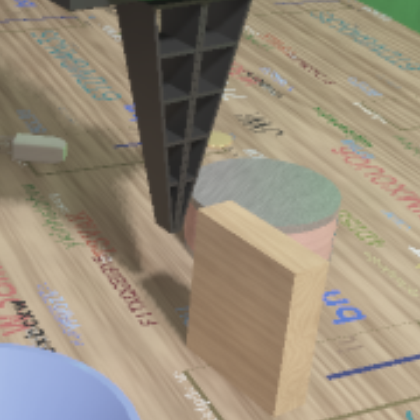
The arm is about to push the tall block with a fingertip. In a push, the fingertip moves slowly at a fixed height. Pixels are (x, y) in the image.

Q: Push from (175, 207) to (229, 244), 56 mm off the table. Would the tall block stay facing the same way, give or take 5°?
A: Yes.
